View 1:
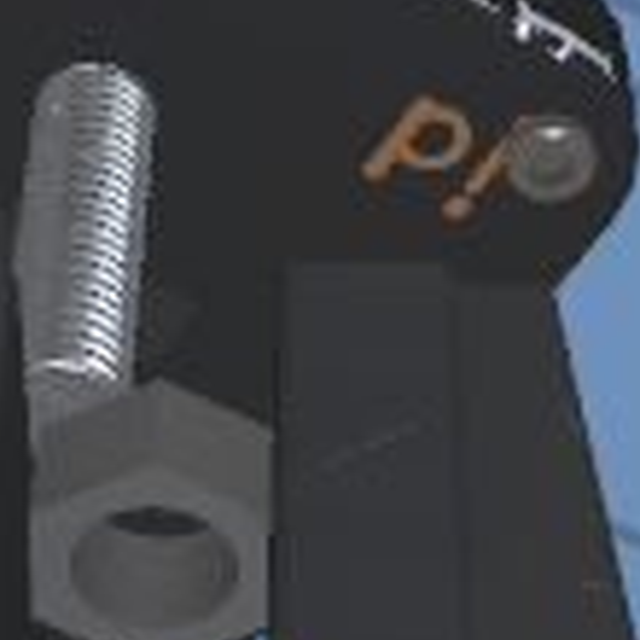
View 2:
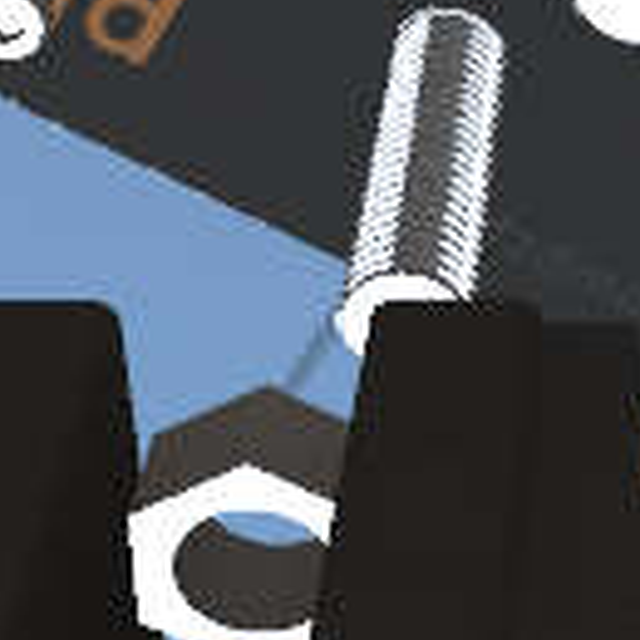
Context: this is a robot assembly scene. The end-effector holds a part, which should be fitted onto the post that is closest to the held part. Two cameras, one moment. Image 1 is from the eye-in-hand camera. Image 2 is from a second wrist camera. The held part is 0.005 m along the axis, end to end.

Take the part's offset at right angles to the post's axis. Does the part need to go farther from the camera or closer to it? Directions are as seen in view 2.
Closer to the camera, by 3.8 mm.
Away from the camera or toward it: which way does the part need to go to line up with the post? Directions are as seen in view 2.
toward
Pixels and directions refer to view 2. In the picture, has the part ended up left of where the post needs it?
Yes
